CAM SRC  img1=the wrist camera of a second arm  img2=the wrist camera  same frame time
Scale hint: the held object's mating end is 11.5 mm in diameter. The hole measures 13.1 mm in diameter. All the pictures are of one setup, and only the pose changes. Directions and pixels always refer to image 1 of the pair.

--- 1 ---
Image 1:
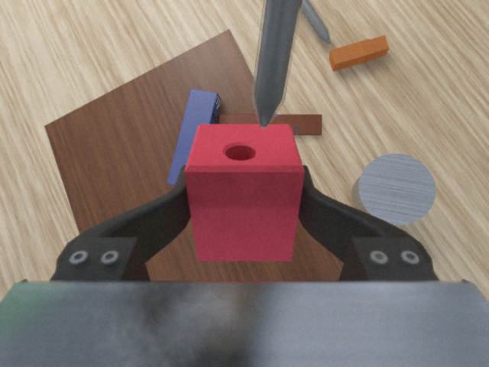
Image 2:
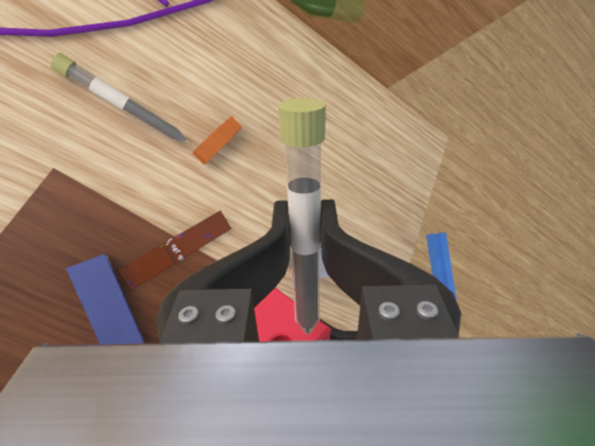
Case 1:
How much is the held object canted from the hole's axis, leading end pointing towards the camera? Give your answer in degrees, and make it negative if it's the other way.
8

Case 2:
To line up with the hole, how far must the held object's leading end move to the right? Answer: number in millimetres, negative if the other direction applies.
-8.5

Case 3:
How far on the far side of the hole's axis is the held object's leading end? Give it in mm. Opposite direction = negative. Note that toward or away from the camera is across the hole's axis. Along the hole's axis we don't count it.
-9.9

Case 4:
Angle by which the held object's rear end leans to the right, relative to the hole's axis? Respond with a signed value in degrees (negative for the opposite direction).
7

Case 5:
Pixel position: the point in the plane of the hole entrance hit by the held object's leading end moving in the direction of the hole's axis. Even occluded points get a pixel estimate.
[261, 164]

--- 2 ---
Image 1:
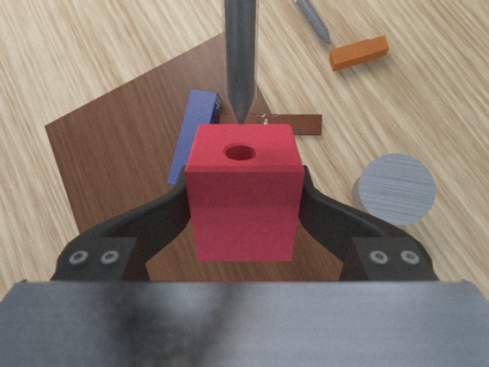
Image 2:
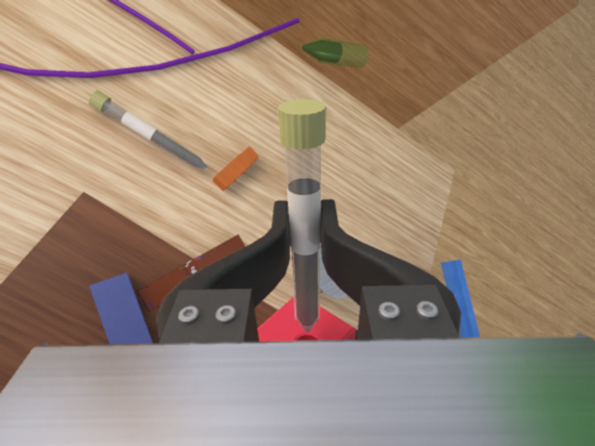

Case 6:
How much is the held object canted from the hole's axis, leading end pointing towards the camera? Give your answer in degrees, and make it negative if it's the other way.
0

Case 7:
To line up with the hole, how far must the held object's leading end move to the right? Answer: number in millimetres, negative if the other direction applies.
-0.2

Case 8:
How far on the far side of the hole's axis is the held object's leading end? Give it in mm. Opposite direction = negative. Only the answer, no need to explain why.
-0.3

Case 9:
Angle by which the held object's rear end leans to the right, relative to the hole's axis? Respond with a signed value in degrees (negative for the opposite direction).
0

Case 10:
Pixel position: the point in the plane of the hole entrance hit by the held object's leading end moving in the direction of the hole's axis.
[241, 151]

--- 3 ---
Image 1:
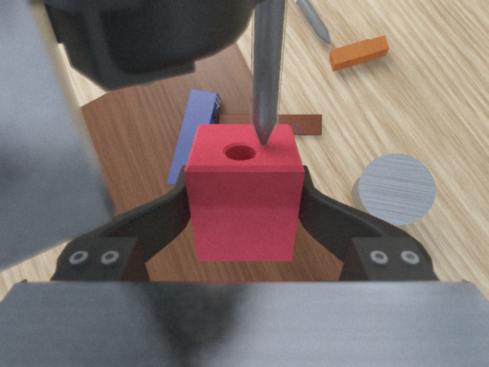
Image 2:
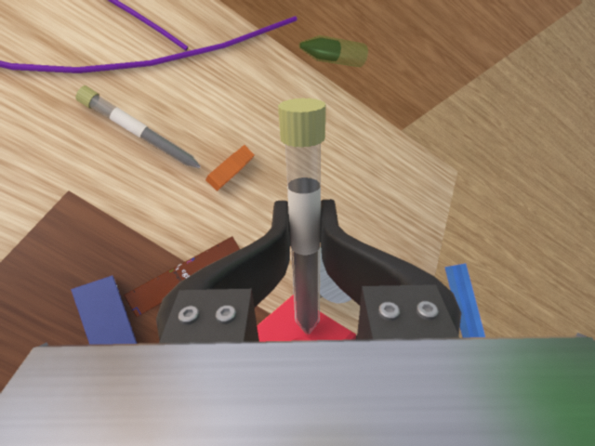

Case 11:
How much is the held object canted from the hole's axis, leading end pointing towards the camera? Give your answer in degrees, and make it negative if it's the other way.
0

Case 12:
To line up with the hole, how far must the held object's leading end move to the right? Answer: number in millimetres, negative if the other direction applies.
-9.4

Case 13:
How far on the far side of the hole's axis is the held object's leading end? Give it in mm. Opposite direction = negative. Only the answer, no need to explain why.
4.8

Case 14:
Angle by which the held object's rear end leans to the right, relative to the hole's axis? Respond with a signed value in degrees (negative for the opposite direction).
0

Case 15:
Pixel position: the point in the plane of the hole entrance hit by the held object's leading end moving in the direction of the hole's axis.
[263, 145]

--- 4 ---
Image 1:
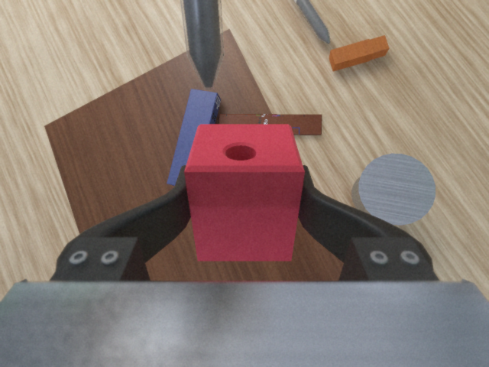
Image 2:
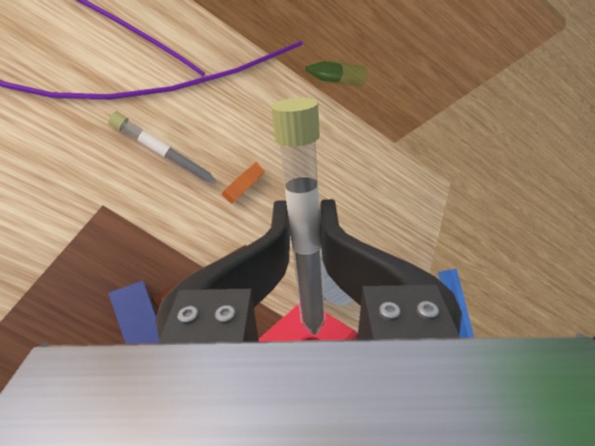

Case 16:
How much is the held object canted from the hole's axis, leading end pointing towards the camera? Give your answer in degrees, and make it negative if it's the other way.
3

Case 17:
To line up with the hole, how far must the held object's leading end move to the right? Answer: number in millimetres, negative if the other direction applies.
10.8

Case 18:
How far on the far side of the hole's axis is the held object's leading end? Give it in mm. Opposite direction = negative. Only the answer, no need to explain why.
-8.9

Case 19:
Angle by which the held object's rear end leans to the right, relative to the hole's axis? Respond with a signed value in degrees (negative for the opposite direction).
-1

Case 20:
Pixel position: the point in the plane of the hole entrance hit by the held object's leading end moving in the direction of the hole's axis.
[214, 163]
